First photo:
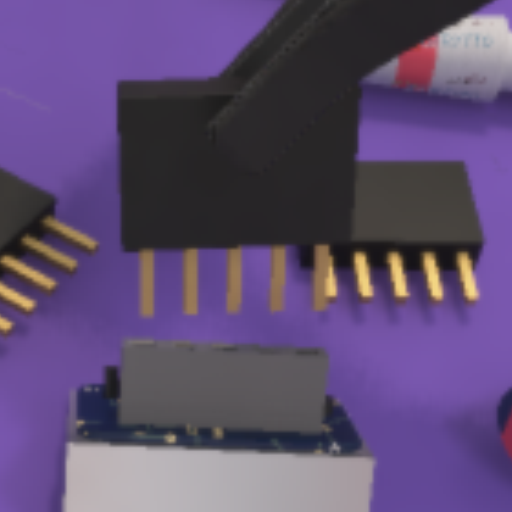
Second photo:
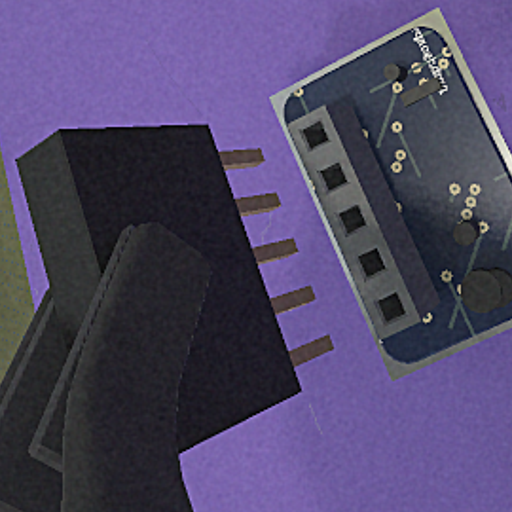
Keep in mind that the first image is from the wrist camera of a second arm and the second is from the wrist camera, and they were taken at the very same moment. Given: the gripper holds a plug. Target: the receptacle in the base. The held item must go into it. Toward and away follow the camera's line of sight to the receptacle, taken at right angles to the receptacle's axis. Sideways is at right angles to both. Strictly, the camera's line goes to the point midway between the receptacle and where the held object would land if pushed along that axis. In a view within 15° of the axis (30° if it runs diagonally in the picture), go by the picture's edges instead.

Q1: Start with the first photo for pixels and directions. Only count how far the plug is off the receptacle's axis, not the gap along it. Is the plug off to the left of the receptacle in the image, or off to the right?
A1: It's off to the right.
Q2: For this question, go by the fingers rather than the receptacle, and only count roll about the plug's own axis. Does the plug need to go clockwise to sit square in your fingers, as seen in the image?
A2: No
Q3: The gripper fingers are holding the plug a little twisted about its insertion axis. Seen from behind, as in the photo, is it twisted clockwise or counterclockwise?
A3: Clockwise
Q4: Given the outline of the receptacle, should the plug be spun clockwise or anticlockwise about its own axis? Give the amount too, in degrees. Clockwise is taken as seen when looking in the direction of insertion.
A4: 0.0 deg
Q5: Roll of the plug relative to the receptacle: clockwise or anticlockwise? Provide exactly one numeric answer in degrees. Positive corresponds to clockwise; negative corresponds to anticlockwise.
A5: 0.0
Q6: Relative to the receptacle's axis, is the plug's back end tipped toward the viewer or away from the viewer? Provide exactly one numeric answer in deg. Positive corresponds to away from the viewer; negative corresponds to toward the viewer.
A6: -13.9
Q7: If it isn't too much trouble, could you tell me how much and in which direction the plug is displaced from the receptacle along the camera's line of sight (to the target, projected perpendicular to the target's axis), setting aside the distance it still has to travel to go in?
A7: 8 mm toward the camera
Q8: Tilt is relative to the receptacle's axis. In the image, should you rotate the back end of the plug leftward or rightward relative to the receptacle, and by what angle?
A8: Rightward, 3.8°
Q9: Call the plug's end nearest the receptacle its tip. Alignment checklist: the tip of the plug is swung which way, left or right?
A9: right
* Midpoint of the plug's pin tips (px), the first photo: (233, 310)
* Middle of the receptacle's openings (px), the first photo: (224, 347)
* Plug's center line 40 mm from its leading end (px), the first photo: (237, 94)
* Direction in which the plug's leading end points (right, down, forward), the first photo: [0.04, 0.80, 0.60]
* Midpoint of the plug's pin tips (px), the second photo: (290, 247)
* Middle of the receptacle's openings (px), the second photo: (351, 219)
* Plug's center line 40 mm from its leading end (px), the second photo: (90, 298)
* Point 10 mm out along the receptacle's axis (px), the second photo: (331, 226)
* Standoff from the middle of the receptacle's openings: 9 mm
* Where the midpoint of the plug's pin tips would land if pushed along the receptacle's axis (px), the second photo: (310, 240)
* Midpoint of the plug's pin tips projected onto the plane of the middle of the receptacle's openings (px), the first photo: (229, 357)
